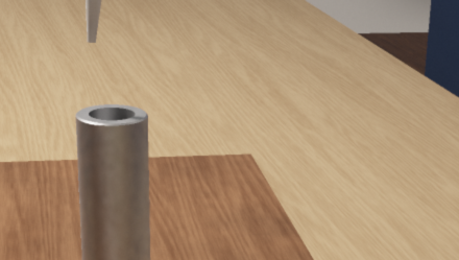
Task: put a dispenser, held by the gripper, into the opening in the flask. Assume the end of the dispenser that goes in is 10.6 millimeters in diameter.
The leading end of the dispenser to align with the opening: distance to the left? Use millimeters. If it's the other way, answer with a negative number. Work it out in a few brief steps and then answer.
Lower end at [91, 42], opening at [111, 113]
Gap along the axis ≈ 18.4 mm
Pushed straight in, it lands at [94, 110]
Its miss has a component of 17.7 px to the left
Scale that way ≈ 3.85 px/mm
Offset = 17.7 / 3.85 = 4.6 mm
Final answer: -4.6
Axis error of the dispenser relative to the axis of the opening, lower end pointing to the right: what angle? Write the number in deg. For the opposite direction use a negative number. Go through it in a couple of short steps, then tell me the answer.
Lower end at [91, 42]
10 mm back along its center line: [93, 3]
If it were straight, that would be at [90, 3]
The difference has a component of 3.3 px to the right
At about 4.0 px/mm, that's 3.3 / 4.0 = 0.8 mm
Its upper end leans asin(0.8 / 10) = 5° that way, so its lower end points to the left
Final answer: -5
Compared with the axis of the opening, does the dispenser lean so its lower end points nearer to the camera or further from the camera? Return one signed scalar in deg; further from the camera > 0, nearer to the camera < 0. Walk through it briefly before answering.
If it were straight, the dispenser would be seen about 77° from end-on
It's seen about 82° from end-on
Its upper end leans 82 - 77 = 5° further from the camera, so its lower end points nearer to the camera
Final answer: -5
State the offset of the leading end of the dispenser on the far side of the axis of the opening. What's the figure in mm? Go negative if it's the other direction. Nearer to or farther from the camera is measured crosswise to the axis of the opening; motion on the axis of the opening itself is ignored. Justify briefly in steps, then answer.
Lower end at [91, 42], opening at [111, 113]
Gap along the axis ≈ 18.4 mm
Pushed straight in, it lands at [94, 110]
Its miss has a component of 3.4 px further from the camera
Scale that way ≈ 1.07 px/mm
Offset = 3.4 / 1.07 = 3.2 mm
Final answer: 3.2
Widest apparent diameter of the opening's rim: 47 px
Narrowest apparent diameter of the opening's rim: 13 px
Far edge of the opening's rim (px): [111, 107]
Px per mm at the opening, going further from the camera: 1.1
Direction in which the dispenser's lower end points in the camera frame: [-0.12, 0.95, 0.30]
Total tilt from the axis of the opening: 7 degrees
